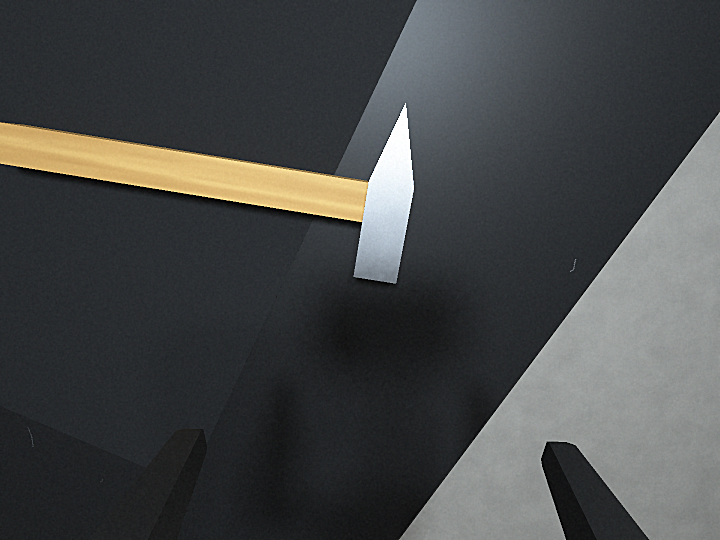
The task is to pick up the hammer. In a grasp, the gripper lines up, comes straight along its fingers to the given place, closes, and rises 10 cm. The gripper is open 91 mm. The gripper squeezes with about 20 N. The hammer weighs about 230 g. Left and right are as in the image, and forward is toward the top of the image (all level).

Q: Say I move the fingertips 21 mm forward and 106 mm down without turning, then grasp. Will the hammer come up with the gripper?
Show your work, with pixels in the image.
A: Open fingertips: [279, 267] and [464, 273]
Their height above the table: 11 mm
Way in: clear.
The fingers overlap it by 10 mm from their tips.
Width at the pads: 21 mm
Once gripped, the pads press on it about 5° from head-on.
Weight: about 230 g
Center of mass: [360, 205]
The pads can hold that.
Answer: Yes.
